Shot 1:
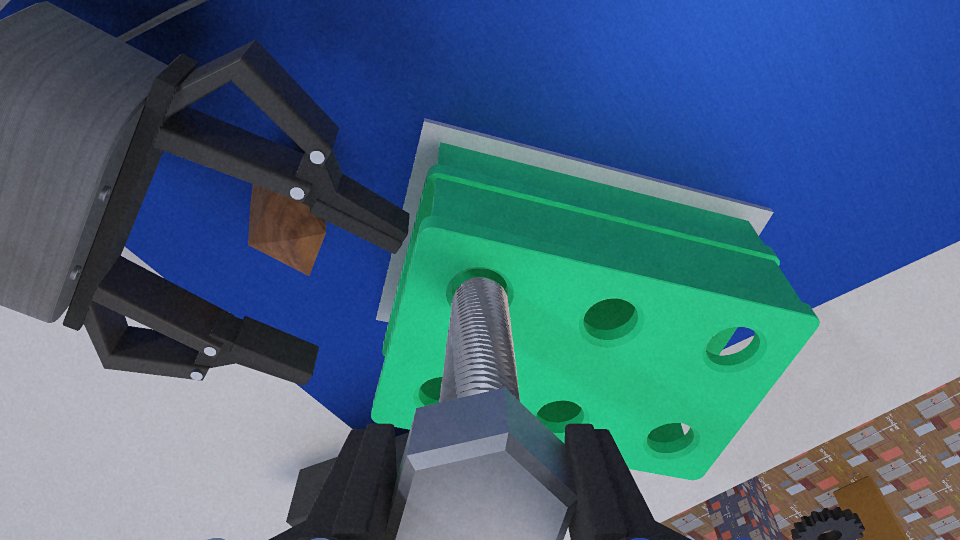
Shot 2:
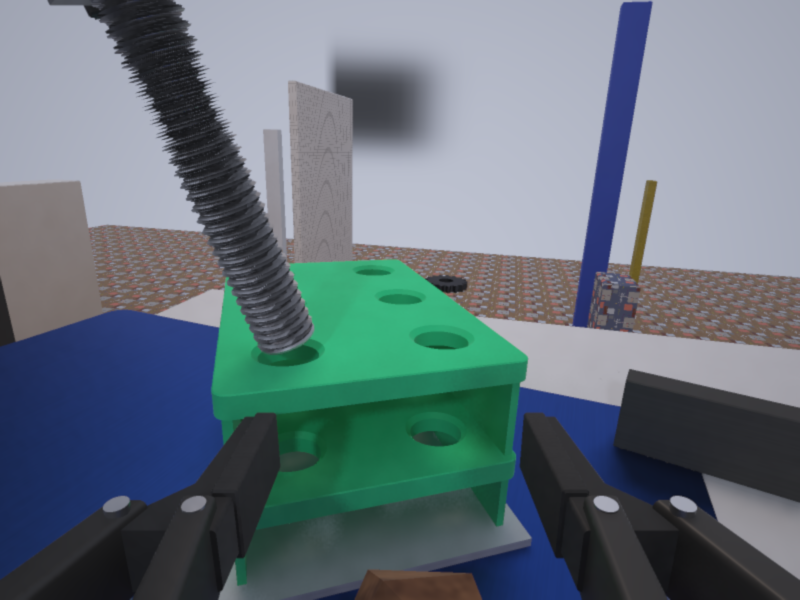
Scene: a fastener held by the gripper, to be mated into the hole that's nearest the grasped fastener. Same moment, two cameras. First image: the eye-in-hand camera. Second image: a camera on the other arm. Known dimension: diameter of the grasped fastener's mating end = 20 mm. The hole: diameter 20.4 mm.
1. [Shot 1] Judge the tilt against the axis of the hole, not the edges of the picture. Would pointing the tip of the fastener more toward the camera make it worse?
No

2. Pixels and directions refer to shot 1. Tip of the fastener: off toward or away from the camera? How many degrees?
Away, 20°
